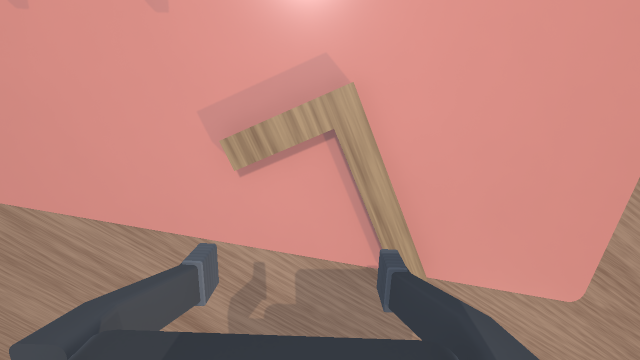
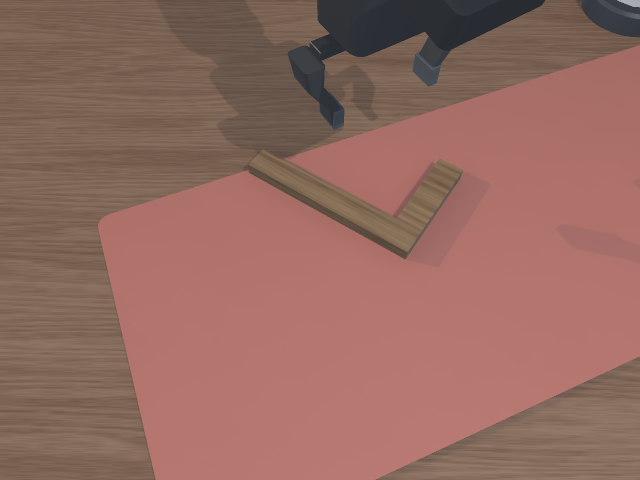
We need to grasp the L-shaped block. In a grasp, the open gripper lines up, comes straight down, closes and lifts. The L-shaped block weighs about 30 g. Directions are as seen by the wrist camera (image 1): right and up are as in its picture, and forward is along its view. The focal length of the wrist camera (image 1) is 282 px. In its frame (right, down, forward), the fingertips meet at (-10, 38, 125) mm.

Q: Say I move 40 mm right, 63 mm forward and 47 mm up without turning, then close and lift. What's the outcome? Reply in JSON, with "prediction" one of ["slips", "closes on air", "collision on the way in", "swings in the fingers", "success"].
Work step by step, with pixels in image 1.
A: Open fingertips: (312, 166) and (418, 169)
Their height above the table: 5 mm
Way in: clear.
The fingers overlap it by 6 mm from their tips.
Width at the pads: 31 mm
Once gripped, the pads press on it head-on.
Weight: about 30 g
Center of mass: (345, 174), 15 mm horizontally from the middle of where it's gripped
The pads can hold that.
Answer: {"prediction": "success"}

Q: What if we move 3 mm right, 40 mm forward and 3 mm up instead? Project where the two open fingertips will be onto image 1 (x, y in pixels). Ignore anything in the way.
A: (248, 237) and (369, 241)
